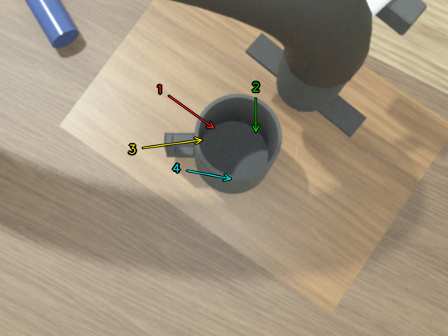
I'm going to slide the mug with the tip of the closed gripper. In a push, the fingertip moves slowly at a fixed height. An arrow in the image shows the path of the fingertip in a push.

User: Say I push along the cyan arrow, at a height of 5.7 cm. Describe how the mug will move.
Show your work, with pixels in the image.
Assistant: The push goes from (187, 170) to (230, 178).
In the image, it goes mostly right.
The center of mass is at (228, 148). Projected to the push's height, it's at (229, 144).
The push's line passes below the center of mass.
Pushing right, below the center of mass, turns it counterclockwise.
Answer: It slides, and turns counterclockwise by about 30° (seen from above).
